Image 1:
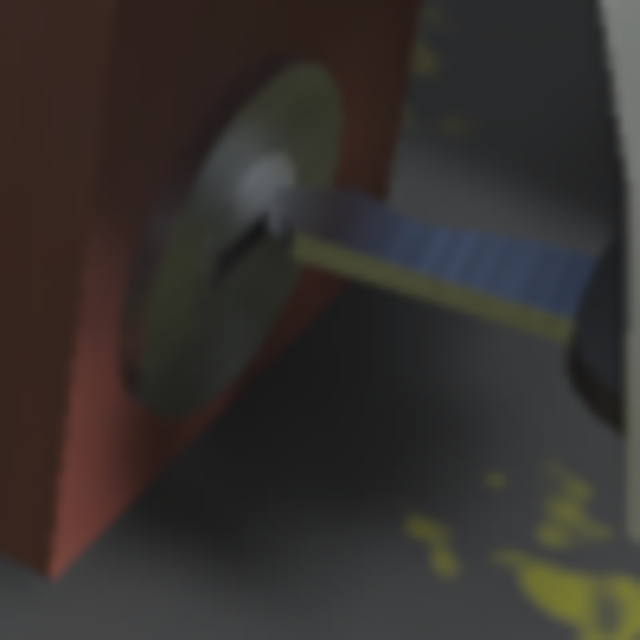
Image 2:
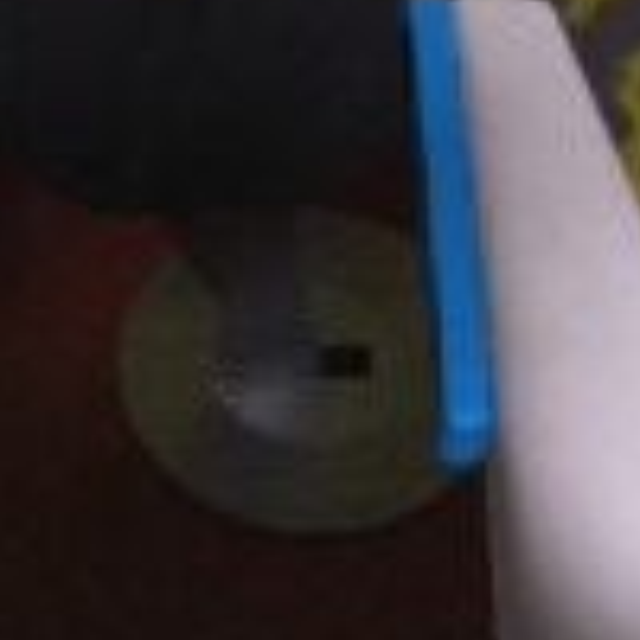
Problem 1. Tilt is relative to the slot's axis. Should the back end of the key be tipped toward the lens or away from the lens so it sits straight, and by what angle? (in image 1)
Toward the lens, 9°

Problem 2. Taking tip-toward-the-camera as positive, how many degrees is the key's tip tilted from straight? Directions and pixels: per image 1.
9 degrees

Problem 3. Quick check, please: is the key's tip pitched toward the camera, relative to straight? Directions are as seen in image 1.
Yes

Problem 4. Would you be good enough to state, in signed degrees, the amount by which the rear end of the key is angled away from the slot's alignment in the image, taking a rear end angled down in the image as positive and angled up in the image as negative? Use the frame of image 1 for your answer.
-7°

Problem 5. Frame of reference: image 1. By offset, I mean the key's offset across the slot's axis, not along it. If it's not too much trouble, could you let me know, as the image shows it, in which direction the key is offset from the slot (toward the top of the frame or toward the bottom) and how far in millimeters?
Toward the top of the frame, 3.5 mm

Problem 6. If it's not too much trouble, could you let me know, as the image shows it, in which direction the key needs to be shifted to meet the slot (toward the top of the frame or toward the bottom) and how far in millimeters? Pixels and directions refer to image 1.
Toward the bottom of the frame, 3.5 mm

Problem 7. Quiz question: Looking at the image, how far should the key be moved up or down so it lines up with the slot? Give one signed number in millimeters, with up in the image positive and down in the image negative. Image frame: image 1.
-3.5 mm

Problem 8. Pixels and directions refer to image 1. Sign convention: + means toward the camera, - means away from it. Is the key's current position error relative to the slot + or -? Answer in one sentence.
The error is -.

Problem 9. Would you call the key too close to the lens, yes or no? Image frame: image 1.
No
